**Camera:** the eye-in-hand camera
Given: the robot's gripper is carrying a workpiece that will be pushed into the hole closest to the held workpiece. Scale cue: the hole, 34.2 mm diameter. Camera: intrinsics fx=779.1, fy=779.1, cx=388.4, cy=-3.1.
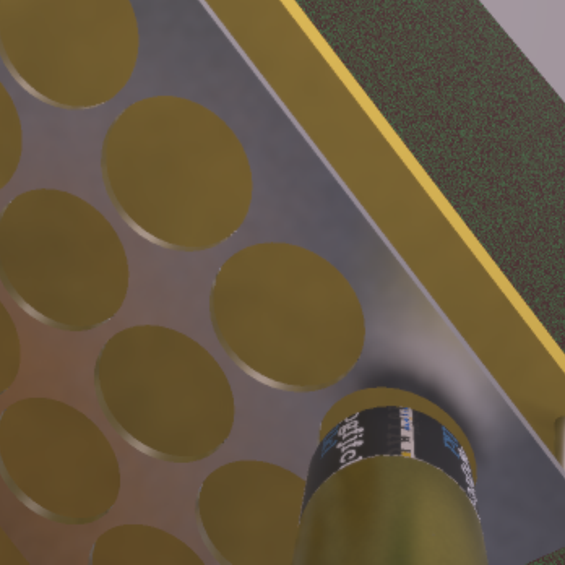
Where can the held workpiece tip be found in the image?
(389, 489)

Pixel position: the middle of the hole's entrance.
(394, 460)

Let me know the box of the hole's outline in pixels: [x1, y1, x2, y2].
[316, 387, 476, 531]

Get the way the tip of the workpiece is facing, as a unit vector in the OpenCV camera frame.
[0.00, 0.00, 1.00]

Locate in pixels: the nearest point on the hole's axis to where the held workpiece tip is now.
(384, 495)

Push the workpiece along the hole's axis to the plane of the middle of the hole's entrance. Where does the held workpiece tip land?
(399, 454)

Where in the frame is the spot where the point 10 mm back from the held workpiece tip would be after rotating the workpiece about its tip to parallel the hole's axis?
(377, 532)

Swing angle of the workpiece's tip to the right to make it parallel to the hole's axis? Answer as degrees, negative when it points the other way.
10

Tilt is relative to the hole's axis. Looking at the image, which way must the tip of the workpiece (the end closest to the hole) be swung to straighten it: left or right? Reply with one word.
right

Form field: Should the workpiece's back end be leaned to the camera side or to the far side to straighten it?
The back end should be leaned 14° to the far side.

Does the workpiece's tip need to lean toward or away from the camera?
It needs to lean toward the camera.

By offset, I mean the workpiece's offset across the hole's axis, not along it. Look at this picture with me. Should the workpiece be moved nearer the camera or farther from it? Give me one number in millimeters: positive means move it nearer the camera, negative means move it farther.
-1.9 mm

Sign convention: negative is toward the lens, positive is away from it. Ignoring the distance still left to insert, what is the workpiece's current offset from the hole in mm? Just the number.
-1.9
